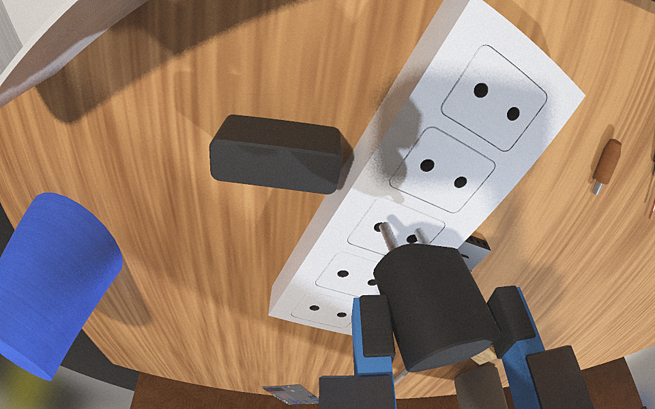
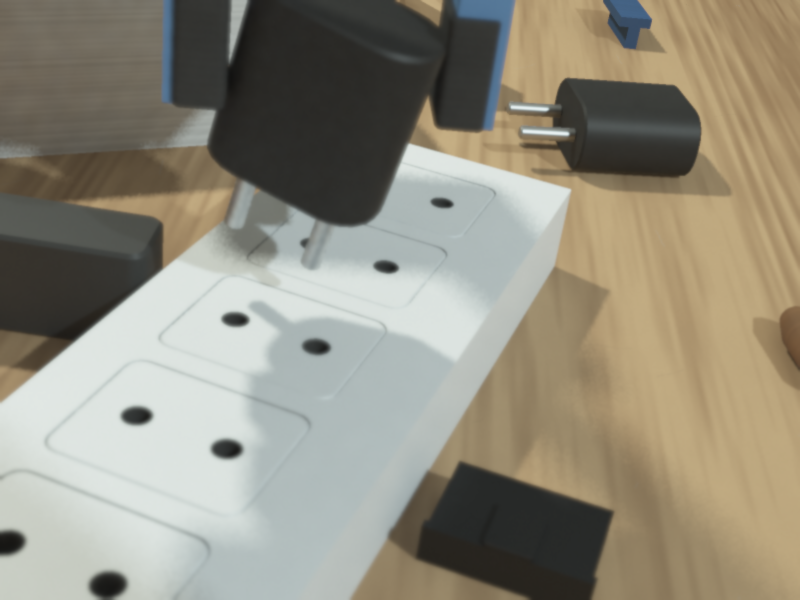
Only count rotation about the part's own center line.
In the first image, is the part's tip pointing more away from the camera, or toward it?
away
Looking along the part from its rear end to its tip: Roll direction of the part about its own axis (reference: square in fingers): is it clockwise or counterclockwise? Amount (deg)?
25° clockwise
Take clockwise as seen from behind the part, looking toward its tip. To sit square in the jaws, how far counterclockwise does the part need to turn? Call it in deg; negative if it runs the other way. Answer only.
25
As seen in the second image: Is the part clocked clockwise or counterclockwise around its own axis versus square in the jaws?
clockwise
